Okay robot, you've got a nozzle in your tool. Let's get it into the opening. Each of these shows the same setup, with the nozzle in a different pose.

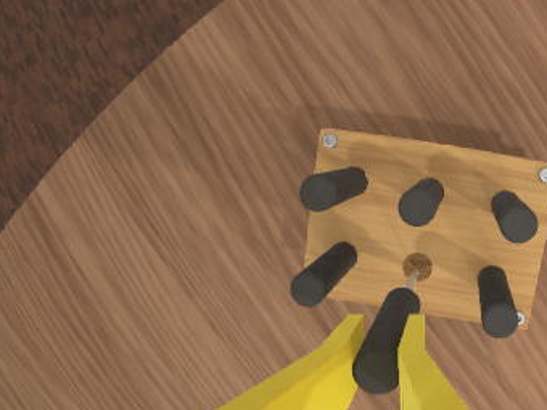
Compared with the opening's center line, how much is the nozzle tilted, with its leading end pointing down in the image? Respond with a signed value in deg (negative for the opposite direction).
0
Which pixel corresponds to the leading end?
(415, 271)
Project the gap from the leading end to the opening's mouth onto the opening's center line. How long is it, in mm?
Unclear from nearly end-on: about 0 to 18 mm. A side view would settle it.

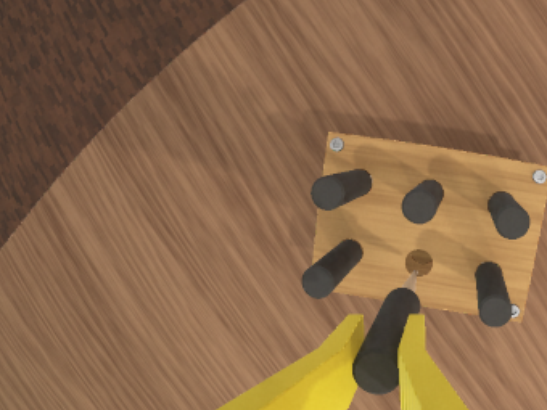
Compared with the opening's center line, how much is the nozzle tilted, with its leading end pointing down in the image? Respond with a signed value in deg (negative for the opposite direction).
0
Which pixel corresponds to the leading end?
(415, 271)
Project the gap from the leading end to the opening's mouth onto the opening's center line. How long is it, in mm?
Unclear from nearly end-on: about 8 to 36 mm. A side view would settle it.

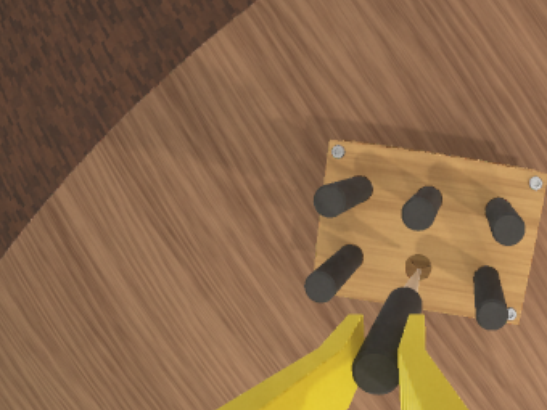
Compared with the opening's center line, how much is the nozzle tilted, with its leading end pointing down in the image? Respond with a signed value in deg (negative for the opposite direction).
0
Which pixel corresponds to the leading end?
(419, 270)
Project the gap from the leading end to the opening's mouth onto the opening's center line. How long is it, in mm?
Unclear from nearly end-on: about 14 to 42 mm. A side view would settle it.

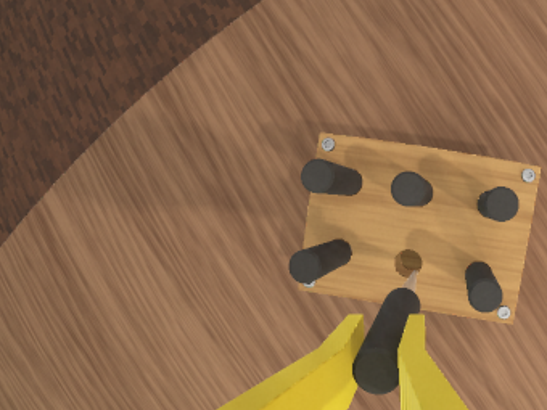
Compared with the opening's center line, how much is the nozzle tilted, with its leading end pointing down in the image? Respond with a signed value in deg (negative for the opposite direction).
-6
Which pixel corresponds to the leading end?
(415, 271)
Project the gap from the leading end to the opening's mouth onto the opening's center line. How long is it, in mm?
Unclear from nearly end-on: about 6 to 33 mm. A side view would settle it.

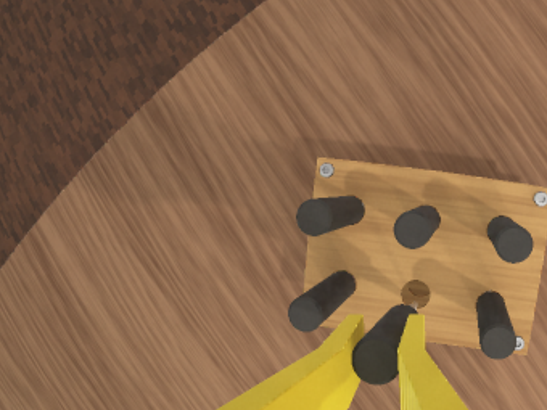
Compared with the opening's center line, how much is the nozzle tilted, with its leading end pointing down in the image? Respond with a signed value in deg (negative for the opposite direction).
5
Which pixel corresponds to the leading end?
(415, 303)
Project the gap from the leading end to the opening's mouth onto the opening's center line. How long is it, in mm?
Unclear from nearly end-on: about 0 to 17 mm. A side view would settle it.

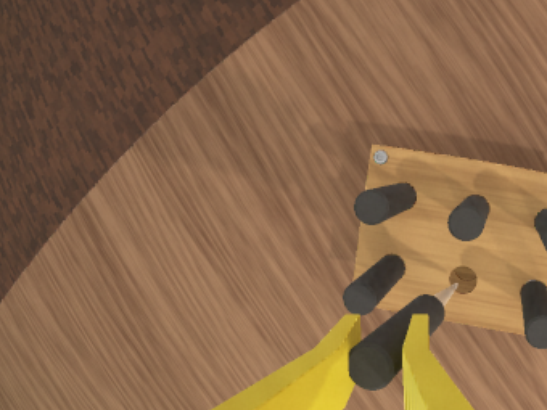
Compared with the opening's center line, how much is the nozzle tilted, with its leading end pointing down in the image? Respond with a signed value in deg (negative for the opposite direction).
2
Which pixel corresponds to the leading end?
(456, 284)
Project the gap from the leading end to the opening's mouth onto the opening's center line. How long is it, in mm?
Unclear from nearly end-on: about 3 to 30 mm. A side view would settle it.

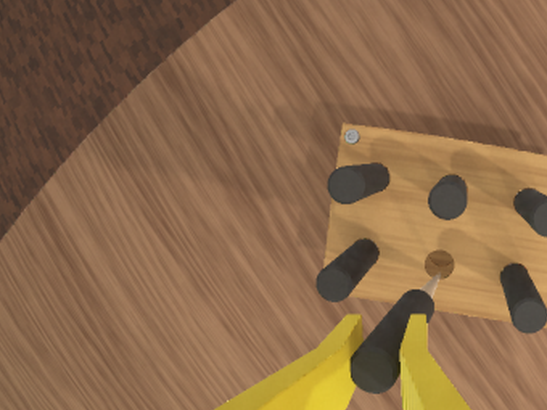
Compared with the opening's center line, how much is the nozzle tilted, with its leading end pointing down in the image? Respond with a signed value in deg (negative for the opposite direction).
0
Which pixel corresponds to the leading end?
(439, 274)
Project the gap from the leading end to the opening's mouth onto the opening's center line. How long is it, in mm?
Unclear from nearly end-on: about 0 to 17 mm. A side view would settle it.

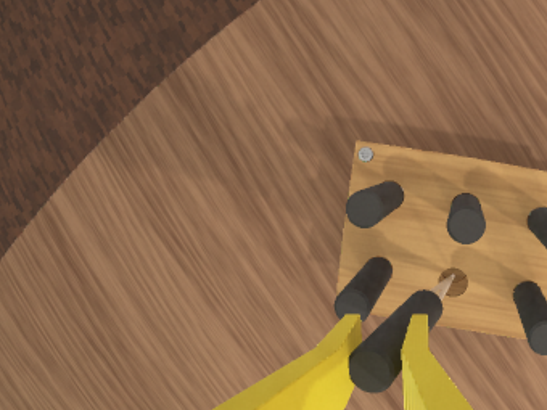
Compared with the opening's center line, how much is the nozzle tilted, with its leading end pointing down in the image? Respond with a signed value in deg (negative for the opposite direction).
0
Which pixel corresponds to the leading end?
(453, 275)
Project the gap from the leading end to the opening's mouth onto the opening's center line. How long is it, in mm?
Unclear from nearly end-on: about 0 to 18 mm. A side view would settle it.
